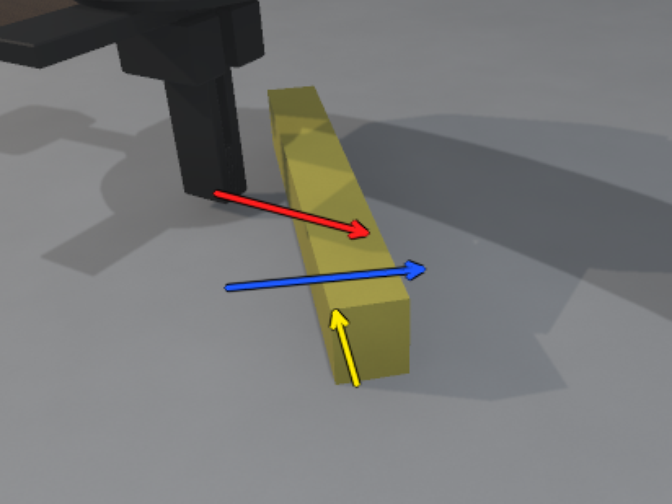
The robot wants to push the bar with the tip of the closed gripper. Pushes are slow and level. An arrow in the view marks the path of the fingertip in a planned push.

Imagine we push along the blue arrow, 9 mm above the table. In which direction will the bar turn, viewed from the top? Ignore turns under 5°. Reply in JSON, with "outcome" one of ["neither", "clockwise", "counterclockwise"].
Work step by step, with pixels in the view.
The push goes from (227, 287) to (421, 269).
In the view, it goes mostly right.
The center of mass is at (322, 199). Projected to the push's height, it's at (322, 207).
The push's line passes below the center of mass.
Pushing right, below the center of mass, turns it counterclockwise.
Answer: {"outcome": "counterclockwise"}
